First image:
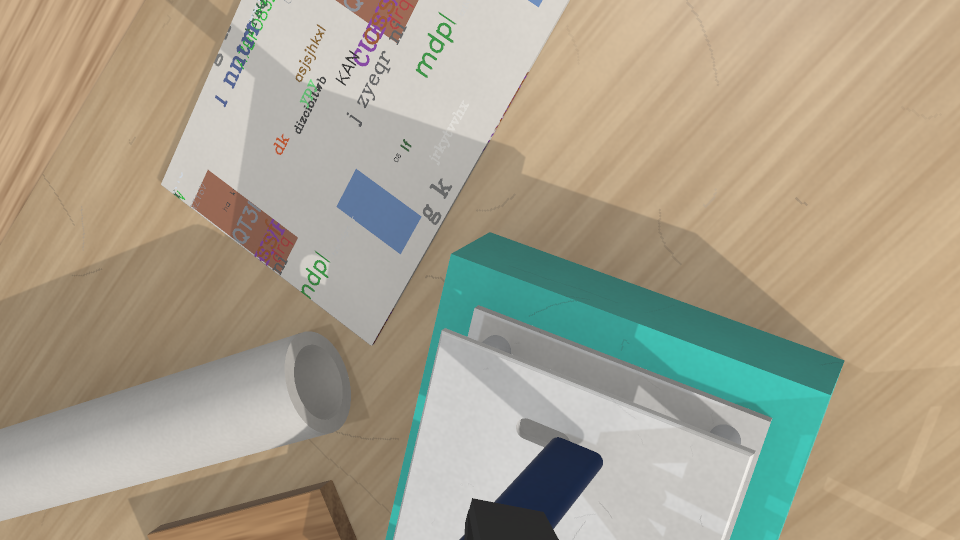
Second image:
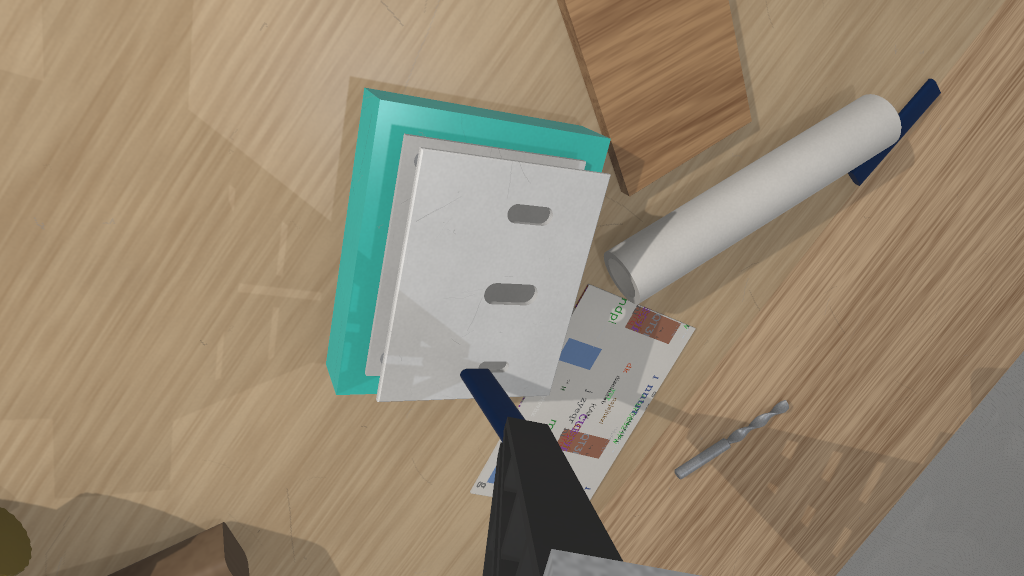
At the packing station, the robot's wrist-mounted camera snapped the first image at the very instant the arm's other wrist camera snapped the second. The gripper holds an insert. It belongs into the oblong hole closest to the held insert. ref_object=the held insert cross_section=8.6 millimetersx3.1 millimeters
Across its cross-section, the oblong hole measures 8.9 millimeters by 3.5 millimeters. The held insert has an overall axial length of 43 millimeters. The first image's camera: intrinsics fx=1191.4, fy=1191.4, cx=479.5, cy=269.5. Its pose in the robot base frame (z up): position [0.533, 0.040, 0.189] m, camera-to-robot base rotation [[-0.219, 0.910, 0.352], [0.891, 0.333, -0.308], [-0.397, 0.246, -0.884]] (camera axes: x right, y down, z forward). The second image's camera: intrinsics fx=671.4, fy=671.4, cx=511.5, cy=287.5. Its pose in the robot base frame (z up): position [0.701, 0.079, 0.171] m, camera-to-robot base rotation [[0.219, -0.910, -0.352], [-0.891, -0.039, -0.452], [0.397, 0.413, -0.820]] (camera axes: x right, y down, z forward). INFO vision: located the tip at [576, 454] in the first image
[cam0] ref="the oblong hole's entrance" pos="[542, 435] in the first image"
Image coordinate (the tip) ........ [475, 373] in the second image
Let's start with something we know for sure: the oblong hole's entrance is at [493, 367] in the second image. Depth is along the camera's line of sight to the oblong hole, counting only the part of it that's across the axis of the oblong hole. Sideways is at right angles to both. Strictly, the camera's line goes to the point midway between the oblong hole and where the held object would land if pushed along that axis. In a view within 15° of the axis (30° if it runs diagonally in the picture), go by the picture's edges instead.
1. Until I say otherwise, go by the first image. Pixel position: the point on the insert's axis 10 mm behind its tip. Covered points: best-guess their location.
[552, 481]
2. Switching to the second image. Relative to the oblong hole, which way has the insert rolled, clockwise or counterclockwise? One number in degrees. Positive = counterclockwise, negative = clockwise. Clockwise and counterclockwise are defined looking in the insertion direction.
0
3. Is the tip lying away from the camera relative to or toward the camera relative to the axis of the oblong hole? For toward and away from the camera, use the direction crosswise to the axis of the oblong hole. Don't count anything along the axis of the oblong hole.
toward
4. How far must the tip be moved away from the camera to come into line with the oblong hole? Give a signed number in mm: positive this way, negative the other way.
3.7
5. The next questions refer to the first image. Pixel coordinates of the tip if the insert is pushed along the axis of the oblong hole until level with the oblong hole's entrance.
[581, 448]
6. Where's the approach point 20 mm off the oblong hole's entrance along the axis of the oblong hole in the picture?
[491, 489]
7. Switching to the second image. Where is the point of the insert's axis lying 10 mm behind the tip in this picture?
[489, 394]
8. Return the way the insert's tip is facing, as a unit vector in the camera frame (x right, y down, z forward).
[-0.40, -0.41, 0.82]
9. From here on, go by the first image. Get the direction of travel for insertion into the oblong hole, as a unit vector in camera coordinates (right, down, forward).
[0.40, -0.25, 0.88]
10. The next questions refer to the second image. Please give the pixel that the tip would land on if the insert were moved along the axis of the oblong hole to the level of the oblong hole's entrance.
[472, 369]
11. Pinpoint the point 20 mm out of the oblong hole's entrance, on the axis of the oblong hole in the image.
[524, 409]
